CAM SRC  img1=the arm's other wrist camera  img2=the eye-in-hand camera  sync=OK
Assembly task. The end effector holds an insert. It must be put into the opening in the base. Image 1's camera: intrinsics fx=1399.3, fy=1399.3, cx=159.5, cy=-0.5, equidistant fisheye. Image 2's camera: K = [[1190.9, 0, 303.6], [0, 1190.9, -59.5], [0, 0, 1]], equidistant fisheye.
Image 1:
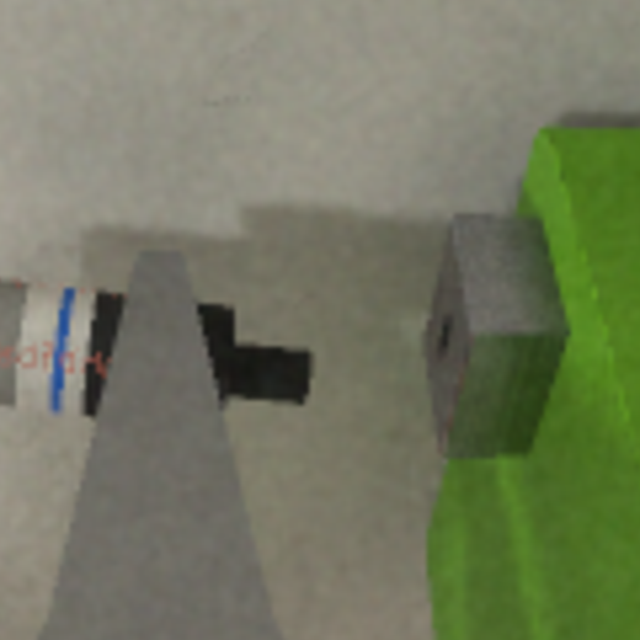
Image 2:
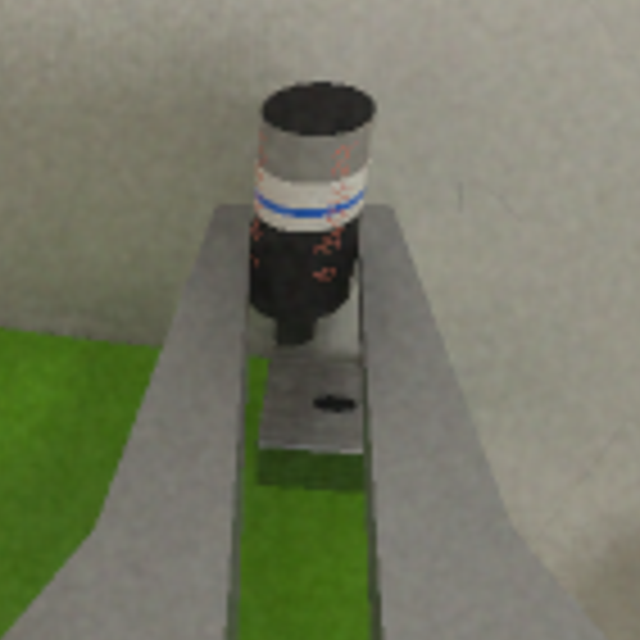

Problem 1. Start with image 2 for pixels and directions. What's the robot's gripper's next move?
Swing the insert's tail end 3 deg to the left and 3 deg toward the viewer, pivoting on its tip. Turn it 32 deg clockwise, as seen from its tail end. Shift the insert 5.2 mm to the right. Then push it straight in.
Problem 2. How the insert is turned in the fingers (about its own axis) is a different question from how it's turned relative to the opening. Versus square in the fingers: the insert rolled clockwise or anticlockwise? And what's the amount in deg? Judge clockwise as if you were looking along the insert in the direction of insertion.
Can't tell exactly from this view: probably between 22 deg anticlockwise and 52 deg anticlockwise. A closer look or another angle would help.
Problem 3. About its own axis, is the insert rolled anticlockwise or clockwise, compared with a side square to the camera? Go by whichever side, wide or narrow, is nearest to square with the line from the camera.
anticlockwise
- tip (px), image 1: (309, 377)
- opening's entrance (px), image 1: (444, 337)
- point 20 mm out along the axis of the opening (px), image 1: (228, 334)
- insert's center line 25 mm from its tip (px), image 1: (43, 348)
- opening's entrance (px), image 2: (334, 403)
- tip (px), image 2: (294, 339)
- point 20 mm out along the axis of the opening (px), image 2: (342, 292)
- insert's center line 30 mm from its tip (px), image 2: (316, 130)
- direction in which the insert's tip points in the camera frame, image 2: [-0.08, 0.90, 0.42]
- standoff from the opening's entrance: 12.2 mm
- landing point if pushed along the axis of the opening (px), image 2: (292, 404)
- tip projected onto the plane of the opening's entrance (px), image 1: (436, 378)
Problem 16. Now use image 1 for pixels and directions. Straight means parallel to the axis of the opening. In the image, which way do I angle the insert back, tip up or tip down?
Tip up
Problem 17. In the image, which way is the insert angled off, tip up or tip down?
Tip down
